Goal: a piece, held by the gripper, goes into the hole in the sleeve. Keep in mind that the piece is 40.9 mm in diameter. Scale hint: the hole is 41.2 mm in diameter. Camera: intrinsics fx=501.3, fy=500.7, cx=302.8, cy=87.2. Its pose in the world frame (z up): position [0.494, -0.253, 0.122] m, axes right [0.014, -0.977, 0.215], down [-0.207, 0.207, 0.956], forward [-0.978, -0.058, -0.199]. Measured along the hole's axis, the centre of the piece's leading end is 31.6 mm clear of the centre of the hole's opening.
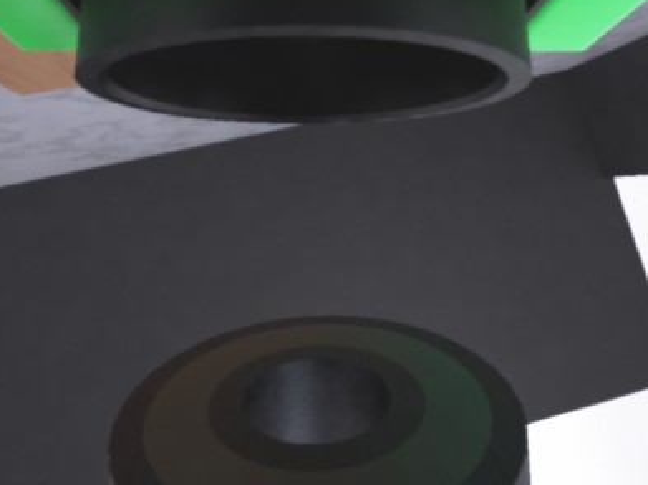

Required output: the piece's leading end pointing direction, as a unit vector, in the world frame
[0.16, -0.16, -0.97]
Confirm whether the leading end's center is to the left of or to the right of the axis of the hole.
Right
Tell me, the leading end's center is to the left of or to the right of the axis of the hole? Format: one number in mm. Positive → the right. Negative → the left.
+1.3
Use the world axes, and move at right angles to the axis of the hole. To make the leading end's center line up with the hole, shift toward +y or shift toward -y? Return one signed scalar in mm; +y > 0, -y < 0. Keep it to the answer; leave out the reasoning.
+1.4
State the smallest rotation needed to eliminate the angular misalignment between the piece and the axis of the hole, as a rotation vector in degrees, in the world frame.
[-3, 9, -2]
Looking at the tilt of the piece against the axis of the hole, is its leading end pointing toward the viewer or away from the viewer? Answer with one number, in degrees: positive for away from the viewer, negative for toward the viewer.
-9
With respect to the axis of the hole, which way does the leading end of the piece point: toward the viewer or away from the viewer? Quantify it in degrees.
Toward, 9 degrees
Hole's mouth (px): (303, 95)
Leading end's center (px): (316, 395)
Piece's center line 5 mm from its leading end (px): (318, 444)
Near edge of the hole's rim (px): (299, 39)
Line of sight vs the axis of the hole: 79 degrees
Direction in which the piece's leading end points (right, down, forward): [-0.05, -1.00, 0.05]
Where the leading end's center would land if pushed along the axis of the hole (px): (314, 100)
